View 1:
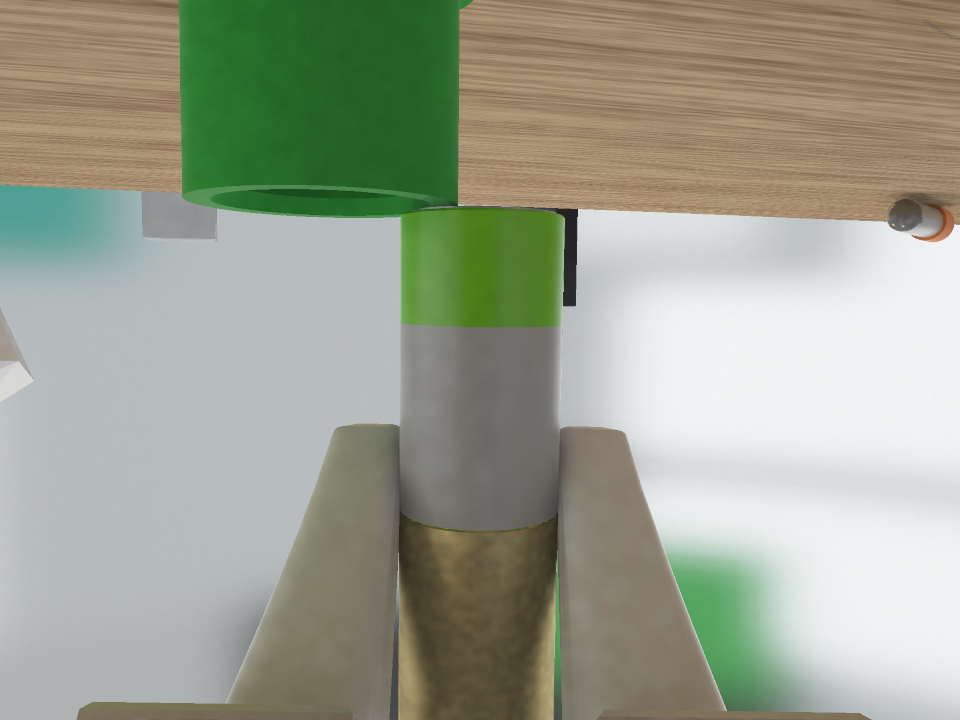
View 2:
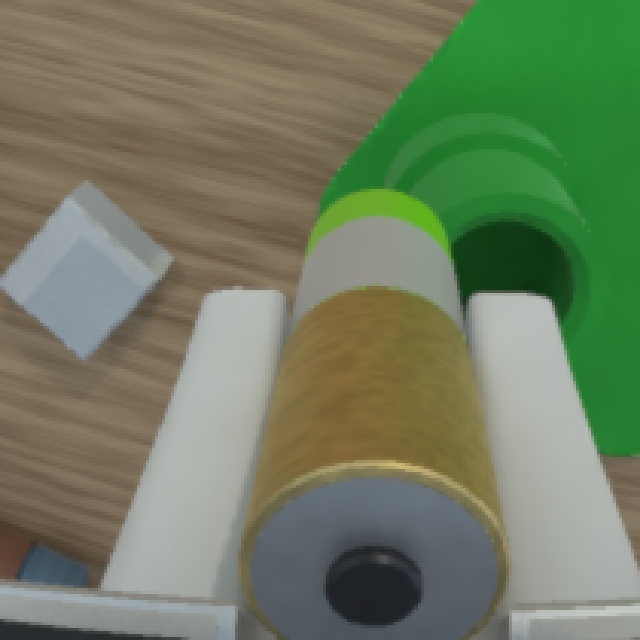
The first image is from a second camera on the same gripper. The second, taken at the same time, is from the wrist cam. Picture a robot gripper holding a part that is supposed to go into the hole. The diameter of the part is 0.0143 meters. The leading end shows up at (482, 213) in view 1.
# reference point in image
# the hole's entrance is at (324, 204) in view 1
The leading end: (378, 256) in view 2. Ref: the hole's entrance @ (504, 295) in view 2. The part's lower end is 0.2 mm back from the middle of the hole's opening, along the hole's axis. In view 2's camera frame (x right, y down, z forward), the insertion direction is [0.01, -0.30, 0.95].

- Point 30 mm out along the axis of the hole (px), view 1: (326, 560)
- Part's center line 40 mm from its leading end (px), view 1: (476, 654)
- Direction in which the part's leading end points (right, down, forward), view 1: [0.01, -1.00, -0.09]
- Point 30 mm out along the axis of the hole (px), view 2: (551, 450)
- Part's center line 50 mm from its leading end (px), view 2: (373, 579)
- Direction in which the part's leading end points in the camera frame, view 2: [0.01, -0.29, 0.96]
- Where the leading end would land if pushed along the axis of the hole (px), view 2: (378, 256)
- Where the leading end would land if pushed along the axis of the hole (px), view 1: (482, 211)
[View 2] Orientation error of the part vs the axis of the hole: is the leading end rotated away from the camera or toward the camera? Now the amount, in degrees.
Away, 1°
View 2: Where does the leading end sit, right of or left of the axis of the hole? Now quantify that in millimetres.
Left, 12.1 mm
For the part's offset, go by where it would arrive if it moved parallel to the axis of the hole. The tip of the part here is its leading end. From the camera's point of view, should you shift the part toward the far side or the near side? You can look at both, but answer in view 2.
The far side
